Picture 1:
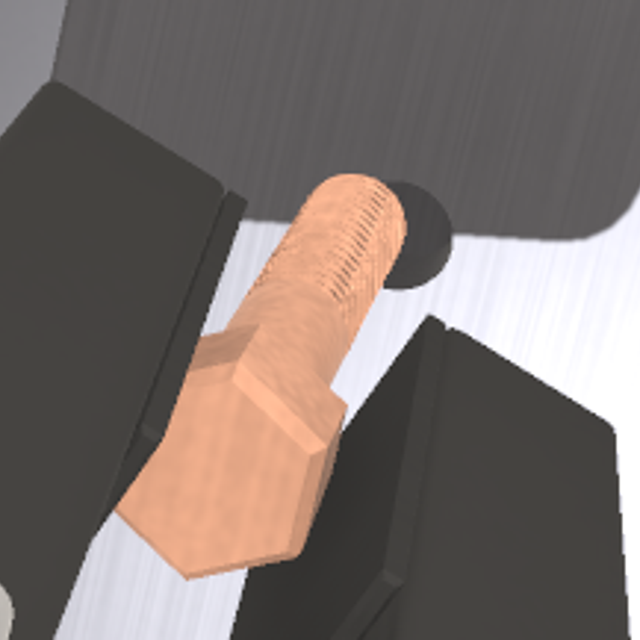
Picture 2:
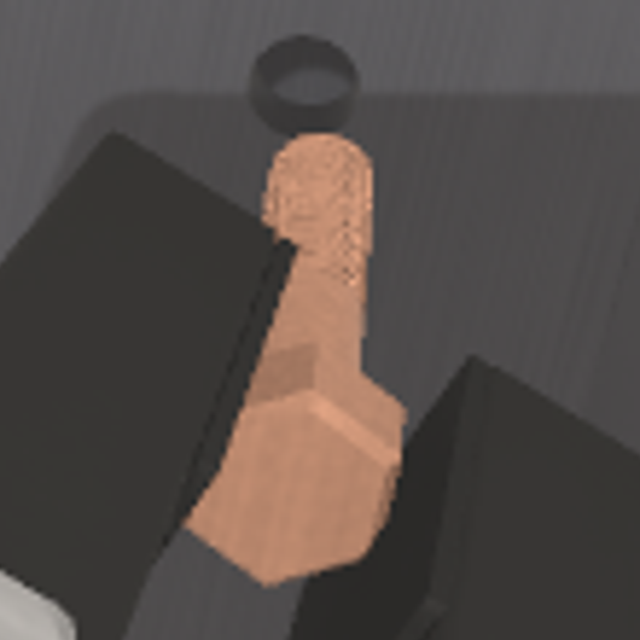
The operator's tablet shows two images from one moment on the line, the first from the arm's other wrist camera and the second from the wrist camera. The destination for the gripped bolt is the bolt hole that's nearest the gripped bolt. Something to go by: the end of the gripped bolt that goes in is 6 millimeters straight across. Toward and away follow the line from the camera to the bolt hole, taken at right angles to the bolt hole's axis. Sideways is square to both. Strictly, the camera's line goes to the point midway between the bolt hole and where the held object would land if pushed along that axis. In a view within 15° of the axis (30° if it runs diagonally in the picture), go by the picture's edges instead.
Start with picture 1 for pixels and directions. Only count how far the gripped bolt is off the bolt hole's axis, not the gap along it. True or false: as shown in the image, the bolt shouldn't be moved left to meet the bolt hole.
True

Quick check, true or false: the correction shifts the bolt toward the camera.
False

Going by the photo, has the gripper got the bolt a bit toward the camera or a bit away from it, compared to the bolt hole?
A bit toward the camera, 2.3 mm.

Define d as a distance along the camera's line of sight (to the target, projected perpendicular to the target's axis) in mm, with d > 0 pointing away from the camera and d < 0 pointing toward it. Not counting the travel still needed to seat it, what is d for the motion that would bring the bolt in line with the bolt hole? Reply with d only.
2.3
